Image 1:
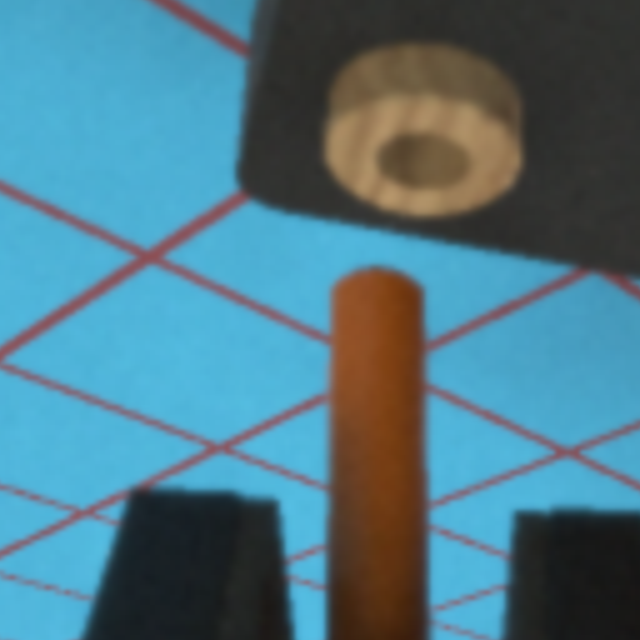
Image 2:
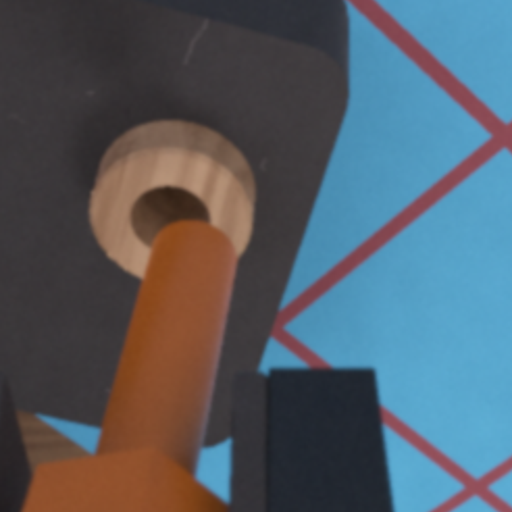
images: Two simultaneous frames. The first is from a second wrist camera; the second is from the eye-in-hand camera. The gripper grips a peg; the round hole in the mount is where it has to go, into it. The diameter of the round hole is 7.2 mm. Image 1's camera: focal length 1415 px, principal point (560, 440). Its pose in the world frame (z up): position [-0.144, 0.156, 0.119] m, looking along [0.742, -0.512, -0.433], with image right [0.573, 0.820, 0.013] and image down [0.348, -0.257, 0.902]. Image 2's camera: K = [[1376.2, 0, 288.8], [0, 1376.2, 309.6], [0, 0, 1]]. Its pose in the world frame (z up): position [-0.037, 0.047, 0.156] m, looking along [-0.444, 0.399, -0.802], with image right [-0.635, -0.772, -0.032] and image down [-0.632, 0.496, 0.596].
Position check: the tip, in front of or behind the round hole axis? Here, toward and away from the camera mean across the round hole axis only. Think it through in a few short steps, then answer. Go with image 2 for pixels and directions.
Image 2: tip at (195, 251), round hole at (170, 220)
Image 1: tip at (378, 286), round hole at (423, 162)
Let g be the gap along the axis, d the offset away from image 2's camera, and s the offset to the right in image 2
s ≈ 2.5 mm
In image 2 it looks 2.1 mm out along the axis: 0.55 g + 0.83 d - 0.02 s = 2.1
In image 1 it looks 9.1 mm out along the axis: 0.8 g - 0.59 d - 0.09 s = 9.1
Solving: g = 9.1 mm, d = -3.4 mm
Answer: In front
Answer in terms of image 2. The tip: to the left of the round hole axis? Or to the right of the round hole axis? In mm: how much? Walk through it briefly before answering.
Tip at (195, 251), round hole at (170, 220)
Gap along the axis ≈ 9.0 mm
Pushed straight in, it lands at (204, 192)
Its miss has a component of 28.6 px to the right
Scale that way ≈ 11.54 px/mm
Offset = 28.6 / 11.54 = 2.5 mm
Answer: Right, 2.5 mm
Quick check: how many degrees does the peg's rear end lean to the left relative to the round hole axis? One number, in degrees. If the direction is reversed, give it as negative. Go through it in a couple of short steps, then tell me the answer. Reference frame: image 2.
Tip at (195, 251)
20 mm back along its center line: (157, 412)
If it were straight, that would be at (170, 413)
The difference has a component of 12.3 px to the left
At about 14.46 px/mm, that's 12.3 / 14.46 = 0.9 mm
Its rear end leans asin(0.9 / 20) = 3° that way, so its tip points to the right
Answer: 3
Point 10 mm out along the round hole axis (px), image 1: (419, 277)
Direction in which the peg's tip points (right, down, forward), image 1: [-0.06, -0.90, 0.43]
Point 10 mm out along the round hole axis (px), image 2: (158, 287)
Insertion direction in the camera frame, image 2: [0.03, -0.60, 0.80]
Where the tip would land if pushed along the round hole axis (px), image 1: (383, 184)
